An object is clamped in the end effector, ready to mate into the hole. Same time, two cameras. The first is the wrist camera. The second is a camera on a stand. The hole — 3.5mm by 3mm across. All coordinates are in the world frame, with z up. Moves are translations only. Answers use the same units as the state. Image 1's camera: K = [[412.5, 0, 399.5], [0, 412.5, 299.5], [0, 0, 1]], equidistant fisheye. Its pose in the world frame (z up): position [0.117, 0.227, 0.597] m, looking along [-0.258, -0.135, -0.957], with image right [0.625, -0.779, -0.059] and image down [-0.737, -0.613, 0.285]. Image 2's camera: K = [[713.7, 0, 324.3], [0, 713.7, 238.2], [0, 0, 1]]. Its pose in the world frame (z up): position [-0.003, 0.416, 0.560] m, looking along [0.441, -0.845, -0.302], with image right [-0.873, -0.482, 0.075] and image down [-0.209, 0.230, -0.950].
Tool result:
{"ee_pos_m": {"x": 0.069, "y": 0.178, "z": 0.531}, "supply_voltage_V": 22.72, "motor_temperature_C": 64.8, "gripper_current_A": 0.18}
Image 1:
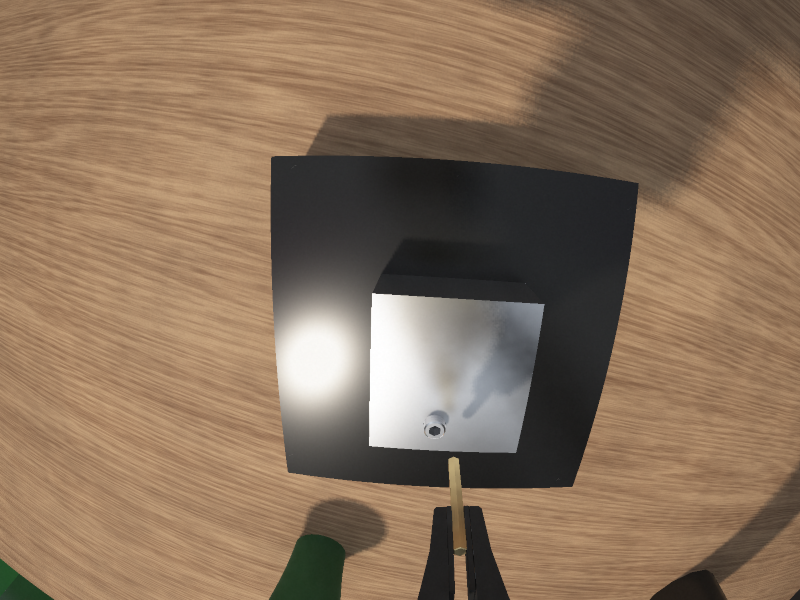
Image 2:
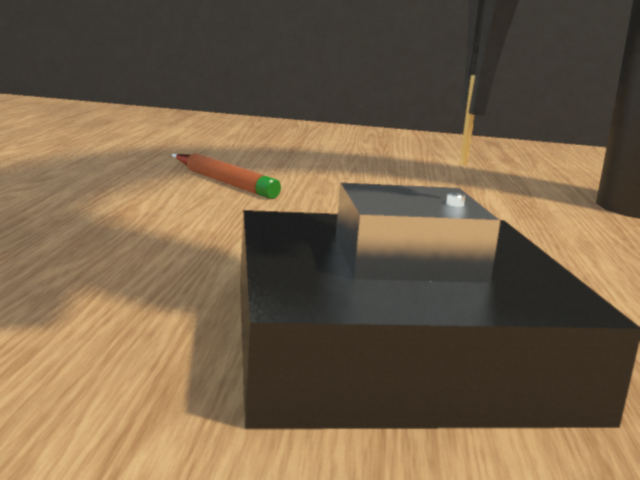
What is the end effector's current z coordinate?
0.531 m

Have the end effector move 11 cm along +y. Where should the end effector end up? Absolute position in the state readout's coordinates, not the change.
{"x": 0.069, "y": 0.288, "z": 0.531}
